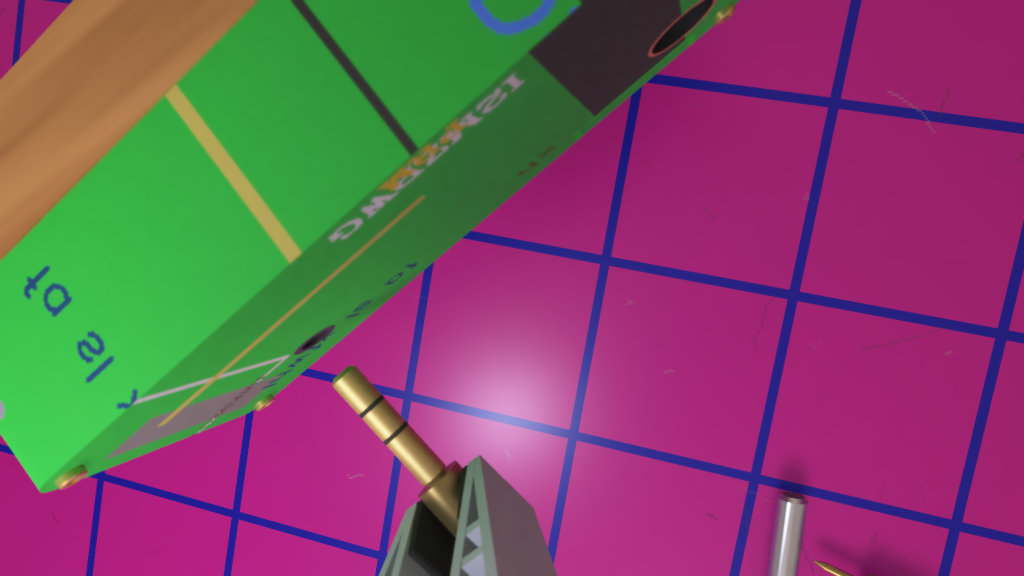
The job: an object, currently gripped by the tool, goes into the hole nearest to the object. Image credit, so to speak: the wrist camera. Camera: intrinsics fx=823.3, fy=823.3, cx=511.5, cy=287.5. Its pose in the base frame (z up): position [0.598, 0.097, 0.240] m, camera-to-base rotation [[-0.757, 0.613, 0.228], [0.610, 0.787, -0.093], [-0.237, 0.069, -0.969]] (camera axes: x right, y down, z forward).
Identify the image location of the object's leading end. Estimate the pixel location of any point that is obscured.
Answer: [341, 372]

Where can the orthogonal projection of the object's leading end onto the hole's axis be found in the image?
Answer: [340, 373]

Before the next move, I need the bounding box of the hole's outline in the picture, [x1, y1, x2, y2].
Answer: [301, 330, 327, 349]

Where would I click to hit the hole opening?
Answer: [314, 339]

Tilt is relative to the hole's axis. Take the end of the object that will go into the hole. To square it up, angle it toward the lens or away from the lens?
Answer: Away from the lens

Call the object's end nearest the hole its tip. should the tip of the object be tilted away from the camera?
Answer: yes

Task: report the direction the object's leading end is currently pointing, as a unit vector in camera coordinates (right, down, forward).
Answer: [-0.67, -0.74, -0.02]

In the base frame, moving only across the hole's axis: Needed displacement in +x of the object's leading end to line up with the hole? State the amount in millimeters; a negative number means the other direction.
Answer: 0

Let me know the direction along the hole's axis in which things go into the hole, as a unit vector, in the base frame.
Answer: [0.00, -1.00, 0.00]

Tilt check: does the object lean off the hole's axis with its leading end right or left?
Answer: left

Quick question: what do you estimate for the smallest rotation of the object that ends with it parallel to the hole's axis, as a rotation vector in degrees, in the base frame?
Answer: [7, 0, -3]

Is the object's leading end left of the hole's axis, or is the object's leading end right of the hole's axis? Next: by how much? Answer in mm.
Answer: 0 mm

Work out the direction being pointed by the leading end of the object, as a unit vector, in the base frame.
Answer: [0.05, -0.99, 0.13]

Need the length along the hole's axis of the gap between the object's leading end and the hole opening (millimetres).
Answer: 9

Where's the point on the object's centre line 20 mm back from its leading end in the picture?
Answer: [405, 443]

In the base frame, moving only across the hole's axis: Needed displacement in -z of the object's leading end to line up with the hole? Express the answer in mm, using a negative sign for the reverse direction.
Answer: 0

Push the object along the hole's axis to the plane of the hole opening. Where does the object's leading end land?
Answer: [316, 338]
